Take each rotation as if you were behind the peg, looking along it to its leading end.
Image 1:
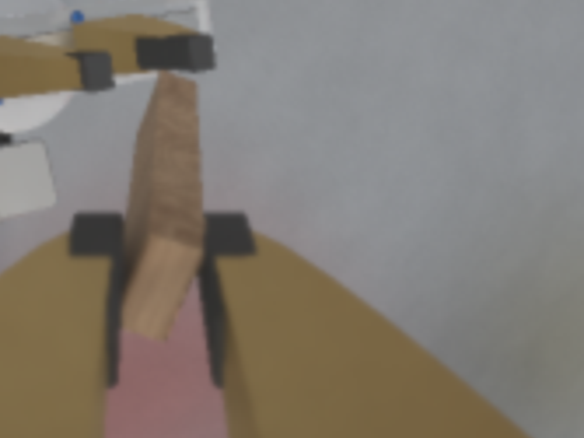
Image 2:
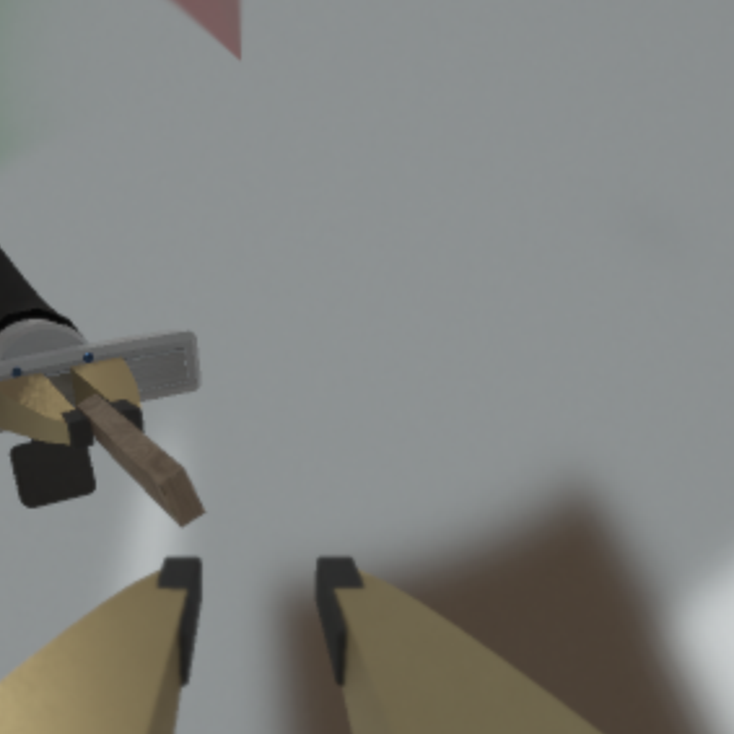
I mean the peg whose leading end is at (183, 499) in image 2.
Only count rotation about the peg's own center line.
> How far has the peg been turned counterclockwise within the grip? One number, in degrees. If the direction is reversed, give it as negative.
-19

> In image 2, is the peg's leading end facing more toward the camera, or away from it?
toward
